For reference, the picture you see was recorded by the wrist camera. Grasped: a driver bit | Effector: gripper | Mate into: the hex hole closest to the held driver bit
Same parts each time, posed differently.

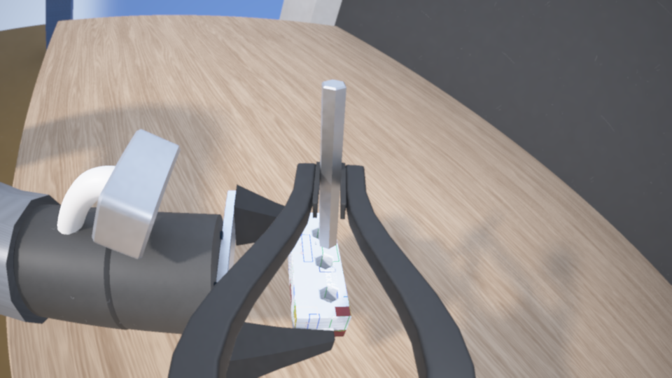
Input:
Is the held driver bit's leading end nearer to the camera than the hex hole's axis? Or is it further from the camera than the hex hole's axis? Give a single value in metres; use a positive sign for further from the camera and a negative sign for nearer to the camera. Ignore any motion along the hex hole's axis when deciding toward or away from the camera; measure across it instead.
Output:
0.0016
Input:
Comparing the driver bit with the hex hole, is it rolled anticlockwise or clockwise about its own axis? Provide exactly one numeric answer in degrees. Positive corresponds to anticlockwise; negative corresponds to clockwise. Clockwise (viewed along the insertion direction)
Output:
-0.2
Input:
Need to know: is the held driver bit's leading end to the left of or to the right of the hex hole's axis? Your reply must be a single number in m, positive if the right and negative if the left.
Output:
-0.0005
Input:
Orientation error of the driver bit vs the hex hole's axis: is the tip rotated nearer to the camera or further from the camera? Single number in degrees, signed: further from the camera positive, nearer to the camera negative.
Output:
1.9
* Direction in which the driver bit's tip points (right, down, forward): [-0.04, 0.78, 0.62]
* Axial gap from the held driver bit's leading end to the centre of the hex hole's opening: 0.0119 m

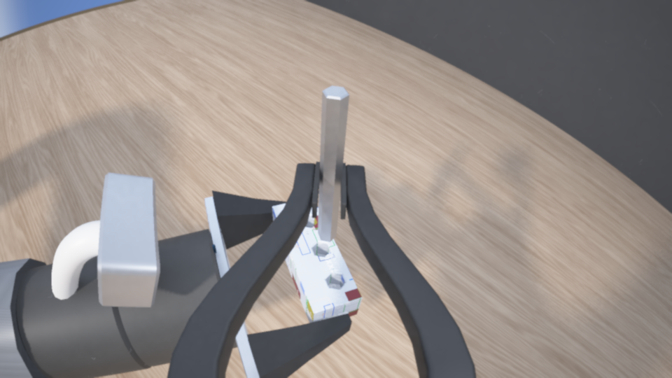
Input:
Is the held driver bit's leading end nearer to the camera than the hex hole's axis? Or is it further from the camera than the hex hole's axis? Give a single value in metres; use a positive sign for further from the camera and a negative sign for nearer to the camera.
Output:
0.0010
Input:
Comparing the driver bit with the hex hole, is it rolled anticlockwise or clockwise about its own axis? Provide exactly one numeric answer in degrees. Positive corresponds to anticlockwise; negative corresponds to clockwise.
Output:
-2.3
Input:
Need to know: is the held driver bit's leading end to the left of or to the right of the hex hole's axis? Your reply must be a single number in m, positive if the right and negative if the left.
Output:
0.0023
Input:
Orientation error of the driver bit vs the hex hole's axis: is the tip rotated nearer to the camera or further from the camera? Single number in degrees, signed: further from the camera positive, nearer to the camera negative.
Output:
1.1
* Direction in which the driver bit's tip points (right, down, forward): [-0.05, 0.70, 0.72]
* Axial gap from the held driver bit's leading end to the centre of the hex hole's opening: 0.0107 m

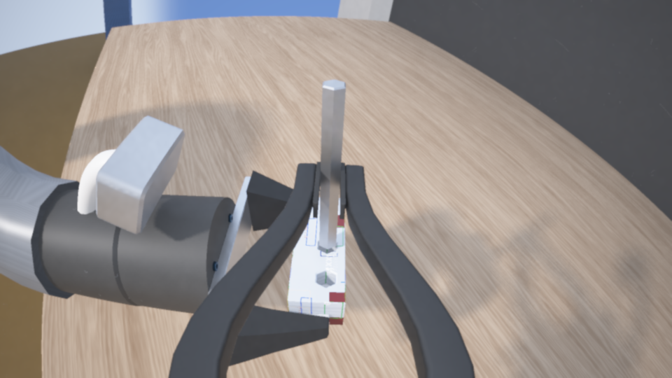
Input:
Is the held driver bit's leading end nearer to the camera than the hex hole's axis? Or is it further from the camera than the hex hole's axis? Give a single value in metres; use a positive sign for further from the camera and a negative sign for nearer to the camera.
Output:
0.0000
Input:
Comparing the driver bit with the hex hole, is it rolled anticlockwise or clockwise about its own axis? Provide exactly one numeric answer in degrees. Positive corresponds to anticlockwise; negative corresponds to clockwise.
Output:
0.0
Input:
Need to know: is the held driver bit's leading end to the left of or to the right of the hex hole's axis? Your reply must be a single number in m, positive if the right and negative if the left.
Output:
0.0000
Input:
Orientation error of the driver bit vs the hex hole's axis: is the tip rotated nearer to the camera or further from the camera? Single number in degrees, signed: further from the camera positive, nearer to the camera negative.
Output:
0.0
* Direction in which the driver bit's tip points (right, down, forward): [-0.04, 0.78, 0.62]
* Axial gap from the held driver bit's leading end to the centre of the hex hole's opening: 0.0018 m

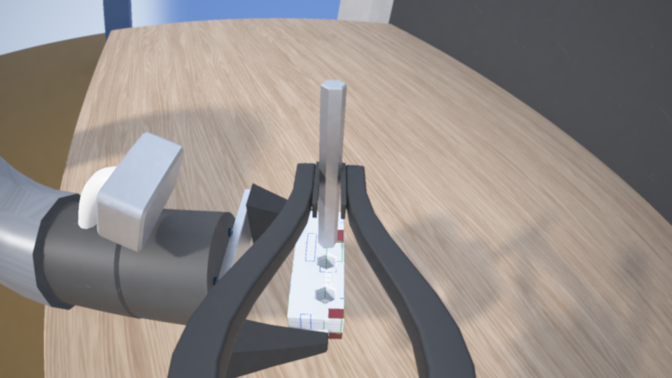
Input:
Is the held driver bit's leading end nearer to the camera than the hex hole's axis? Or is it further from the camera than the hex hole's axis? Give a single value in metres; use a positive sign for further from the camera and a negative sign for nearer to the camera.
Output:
0.0044
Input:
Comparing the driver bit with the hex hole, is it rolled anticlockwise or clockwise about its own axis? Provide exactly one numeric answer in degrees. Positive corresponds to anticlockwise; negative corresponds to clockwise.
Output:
-20.5
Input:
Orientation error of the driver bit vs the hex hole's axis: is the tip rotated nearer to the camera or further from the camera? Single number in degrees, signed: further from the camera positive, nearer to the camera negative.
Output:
0.0
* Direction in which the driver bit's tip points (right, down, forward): [-0.04, 0.78, 0.62]
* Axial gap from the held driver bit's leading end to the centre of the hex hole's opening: 0.0085 m

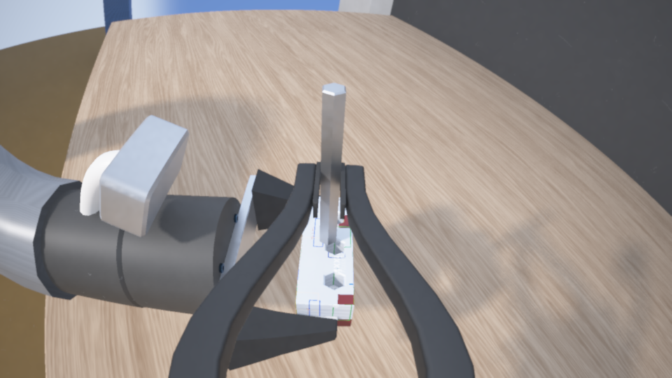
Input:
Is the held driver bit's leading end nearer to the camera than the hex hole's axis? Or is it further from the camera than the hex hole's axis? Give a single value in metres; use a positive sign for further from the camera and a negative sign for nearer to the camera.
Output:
0.0044
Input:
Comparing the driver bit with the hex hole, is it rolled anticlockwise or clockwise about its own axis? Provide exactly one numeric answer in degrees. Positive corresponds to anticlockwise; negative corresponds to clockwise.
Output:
1.5
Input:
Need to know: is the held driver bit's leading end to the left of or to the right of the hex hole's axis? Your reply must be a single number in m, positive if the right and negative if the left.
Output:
-0.0038
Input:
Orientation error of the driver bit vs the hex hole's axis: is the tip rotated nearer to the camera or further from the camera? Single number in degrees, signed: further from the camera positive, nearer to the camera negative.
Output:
3.0
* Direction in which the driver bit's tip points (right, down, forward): [-0.04, 0.73, 0.68]
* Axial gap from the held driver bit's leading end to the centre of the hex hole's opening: 0.0004 m

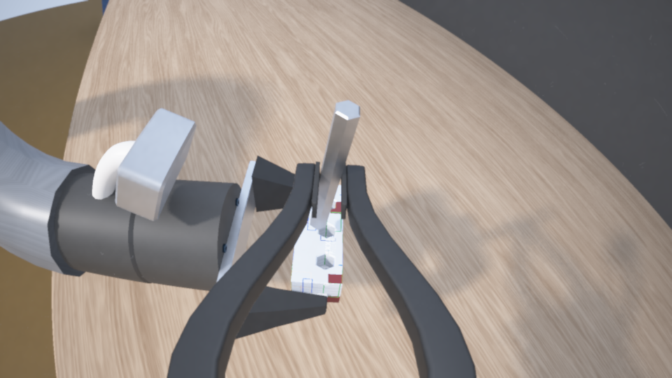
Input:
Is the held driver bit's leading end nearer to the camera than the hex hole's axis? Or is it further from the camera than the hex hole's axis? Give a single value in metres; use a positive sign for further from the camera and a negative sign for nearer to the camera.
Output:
-0.0038
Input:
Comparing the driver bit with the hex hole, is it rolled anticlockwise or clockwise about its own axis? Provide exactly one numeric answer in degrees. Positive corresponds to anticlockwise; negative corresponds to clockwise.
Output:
0.0
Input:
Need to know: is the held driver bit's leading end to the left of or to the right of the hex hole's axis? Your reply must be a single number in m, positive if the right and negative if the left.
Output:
-0.0052
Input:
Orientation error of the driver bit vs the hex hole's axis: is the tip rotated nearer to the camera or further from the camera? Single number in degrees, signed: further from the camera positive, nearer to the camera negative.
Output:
12.9
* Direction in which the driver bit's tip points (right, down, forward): [-0.16, 0.54, 0.83]
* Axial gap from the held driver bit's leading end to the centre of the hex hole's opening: 0.0105 m
